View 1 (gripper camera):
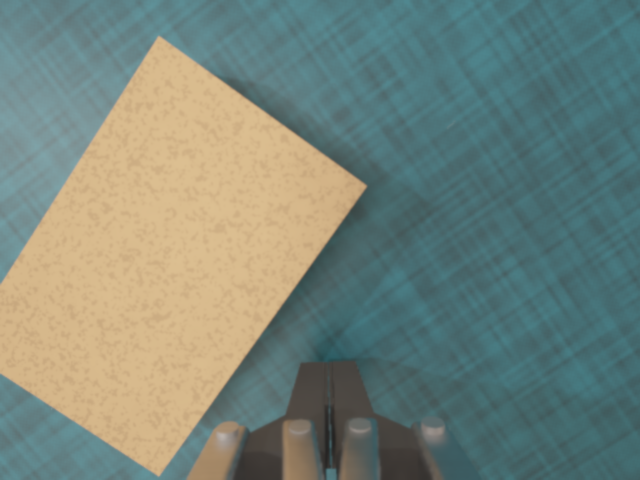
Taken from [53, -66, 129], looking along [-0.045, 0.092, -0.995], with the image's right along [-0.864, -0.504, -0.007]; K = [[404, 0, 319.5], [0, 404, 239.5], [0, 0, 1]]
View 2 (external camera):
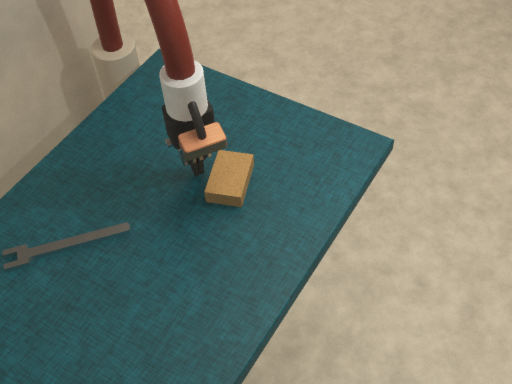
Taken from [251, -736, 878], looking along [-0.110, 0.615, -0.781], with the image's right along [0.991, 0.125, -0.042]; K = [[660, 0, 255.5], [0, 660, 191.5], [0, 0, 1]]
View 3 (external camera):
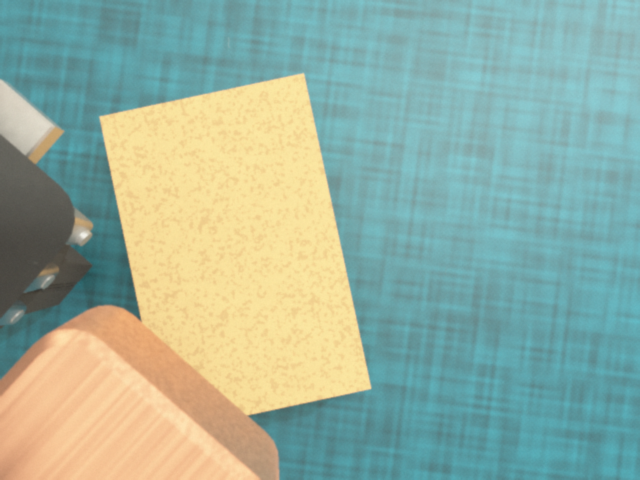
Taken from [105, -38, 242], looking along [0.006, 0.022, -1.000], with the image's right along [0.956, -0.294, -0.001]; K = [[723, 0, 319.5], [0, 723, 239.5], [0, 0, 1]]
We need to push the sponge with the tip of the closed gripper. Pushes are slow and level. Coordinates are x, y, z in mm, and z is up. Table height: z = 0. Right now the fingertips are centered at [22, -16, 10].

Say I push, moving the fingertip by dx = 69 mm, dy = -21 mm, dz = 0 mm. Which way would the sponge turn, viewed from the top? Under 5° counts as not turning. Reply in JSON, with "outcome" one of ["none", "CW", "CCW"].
{"outcome": "CCW"}
